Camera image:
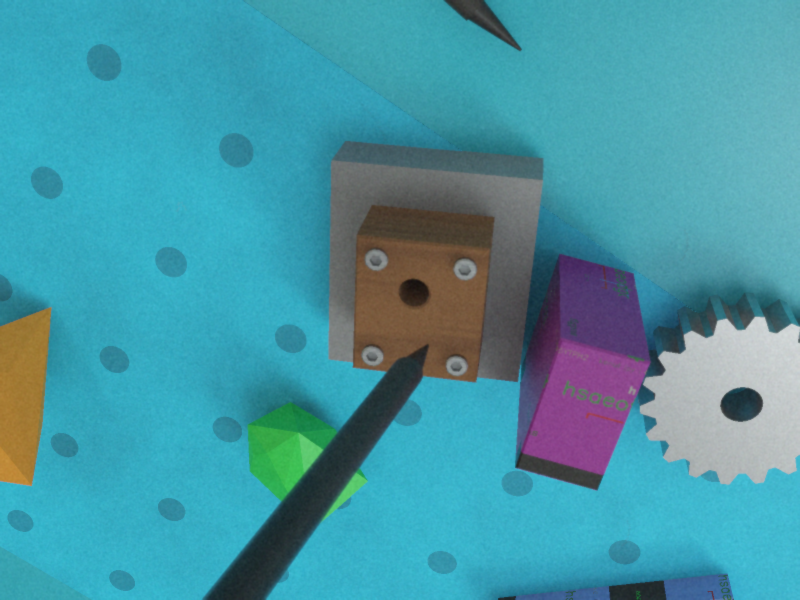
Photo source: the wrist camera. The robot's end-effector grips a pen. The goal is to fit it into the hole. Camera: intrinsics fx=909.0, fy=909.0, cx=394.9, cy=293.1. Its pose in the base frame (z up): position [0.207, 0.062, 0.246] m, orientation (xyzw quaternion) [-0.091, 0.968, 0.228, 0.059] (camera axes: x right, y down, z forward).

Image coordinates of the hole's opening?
(413, 293)

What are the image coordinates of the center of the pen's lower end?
(427, 345)

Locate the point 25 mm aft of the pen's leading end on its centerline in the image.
(394, 389)

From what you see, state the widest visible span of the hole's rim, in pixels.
31

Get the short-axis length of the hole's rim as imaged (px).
27

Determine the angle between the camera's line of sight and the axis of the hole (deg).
27

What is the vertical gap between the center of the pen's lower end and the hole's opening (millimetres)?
17.1

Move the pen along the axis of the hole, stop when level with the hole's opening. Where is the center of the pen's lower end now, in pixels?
(436, 313)

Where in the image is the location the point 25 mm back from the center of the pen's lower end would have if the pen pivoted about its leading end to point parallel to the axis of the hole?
(413, 401)

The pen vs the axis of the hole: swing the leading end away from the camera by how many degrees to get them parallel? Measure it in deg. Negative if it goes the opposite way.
-3

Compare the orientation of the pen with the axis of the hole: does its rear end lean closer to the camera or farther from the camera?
closer

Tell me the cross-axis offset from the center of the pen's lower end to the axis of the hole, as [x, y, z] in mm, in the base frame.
[6.6, -4.2, 0.0]

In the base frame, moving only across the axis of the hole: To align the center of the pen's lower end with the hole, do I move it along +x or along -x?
+x

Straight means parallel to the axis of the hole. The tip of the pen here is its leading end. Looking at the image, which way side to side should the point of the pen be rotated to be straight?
Left

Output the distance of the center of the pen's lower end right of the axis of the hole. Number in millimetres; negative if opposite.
+6.9

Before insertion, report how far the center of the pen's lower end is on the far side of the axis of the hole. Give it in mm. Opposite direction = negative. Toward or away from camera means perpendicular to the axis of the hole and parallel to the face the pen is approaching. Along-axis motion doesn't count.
+3.6

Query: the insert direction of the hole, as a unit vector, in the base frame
[0.00, 0.00, -1.00]
